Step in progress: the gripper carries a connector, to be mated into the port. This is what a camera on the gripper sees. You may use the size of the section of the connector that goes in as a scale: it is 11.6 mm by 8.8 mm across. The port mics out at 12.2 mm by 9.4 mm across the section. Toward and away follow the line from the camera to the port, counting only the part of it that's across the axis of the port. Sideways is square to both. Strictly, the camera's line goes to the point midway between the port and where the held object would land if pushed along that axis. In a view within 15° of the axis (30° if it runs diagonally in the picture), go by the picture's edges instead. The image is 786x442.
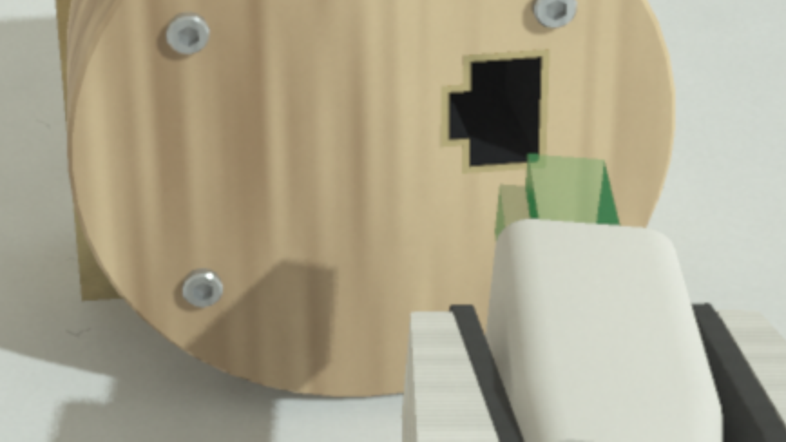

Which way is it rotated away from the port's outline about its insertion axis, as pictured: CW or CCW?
CW

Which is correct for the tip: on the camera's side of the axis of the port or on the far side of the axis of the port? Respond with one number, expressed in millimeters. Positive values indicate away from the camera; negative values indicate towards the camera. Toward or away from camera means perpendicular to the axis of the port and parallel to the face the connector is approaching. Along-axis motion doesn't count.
-1

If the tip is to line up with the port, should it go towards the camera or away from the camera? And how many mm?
Away, 1 mm

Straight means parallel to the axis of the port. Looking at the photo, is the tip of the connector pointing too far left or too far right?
It's pointing too far right.

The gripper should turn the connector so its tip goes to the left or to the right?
So the tip goes to the left.
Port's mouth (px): [505, 112]
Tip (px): [559, 211]
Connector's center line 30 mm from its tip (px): [597, 420]
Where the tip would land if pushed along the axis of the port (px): [504, 101]
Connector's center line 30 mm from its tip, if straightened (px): [663, 422]
